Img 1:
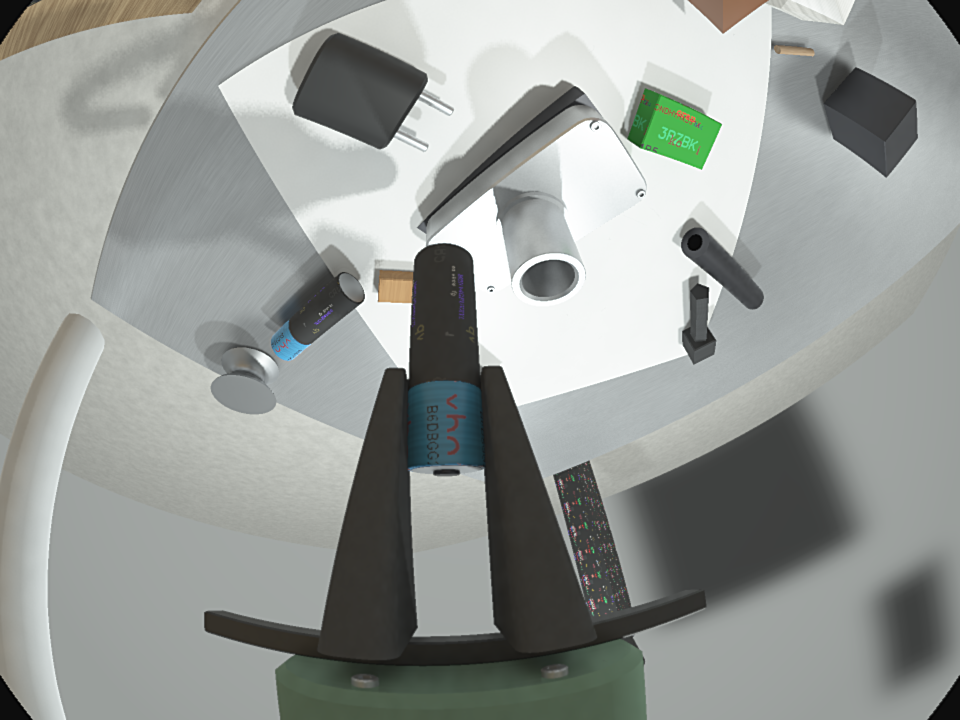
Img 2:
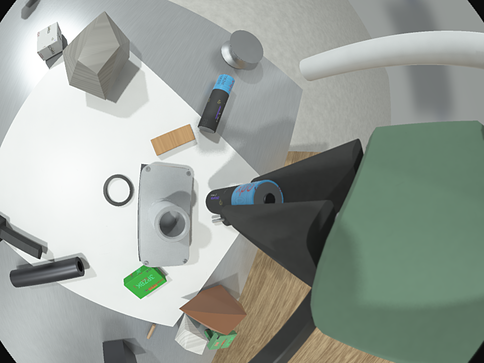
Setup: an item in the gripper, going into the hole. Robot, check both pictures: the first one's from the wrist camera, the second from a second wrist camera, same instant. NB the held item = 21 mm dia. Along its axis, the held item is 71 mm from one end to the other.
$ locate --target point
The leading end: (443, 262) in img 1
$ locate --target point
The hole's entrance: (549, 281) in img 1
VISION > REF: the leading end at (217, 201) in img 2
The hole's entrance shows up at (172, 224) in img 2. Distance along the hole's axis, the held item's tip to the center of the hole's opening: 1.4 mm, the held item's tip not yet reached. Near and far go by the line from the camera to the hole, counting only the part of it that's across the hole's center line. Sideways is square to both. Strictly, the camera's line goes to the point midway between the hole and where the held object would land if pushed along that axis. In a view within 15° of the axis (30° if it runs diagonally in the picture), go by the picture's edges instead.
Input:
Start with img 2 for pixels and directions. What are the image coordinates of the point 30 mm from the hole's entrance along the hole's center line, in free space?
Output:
(183, 234)

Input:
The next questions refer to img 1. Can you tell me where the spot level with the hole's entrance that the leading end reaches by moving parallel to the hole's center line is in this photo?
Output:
(443, 259)

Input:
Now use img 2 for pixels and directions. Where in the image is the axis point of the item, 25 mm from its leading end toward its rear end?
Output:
(229, 201)

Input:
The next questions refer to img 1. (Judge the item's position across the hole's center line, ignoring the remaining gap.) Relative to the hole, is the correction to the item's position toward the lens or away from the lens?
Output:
Away from the lens

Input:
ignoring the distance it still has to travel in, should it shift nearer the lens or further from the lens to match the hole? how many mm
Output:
further from the lens, 19.3 mm

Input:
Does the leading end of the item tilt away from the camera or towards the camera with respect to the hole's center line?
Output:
towards

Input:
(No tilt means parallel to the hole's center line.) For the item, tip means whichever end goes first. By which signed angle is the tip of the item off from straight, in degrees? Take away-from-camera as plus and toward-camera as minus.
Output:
-7°

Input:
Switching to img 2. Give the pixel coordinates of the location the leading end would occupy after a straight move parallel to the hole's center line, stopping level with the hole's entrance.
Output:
(216, 201)

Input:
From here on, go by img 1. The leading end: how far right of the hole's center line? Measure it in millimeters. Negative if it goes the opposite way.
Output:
-37.3

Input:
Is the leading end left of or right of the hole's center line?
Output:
left

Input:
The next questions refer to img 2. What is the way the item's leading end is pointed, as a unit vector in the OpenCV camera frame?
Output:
[-0.50, 0.11, 0.86]

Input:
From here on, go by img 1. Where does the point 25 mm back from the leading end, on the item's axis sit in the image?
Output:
(443, 323)

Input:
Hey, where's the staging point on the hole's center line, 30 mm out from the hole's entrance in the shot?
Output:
(565, 345)

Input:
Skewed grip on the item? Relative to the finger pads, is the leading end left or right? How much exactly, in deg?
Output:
0°

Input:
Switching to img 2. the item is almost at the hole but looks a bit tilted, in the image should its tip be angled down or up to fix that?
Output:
its tip should be angled up.
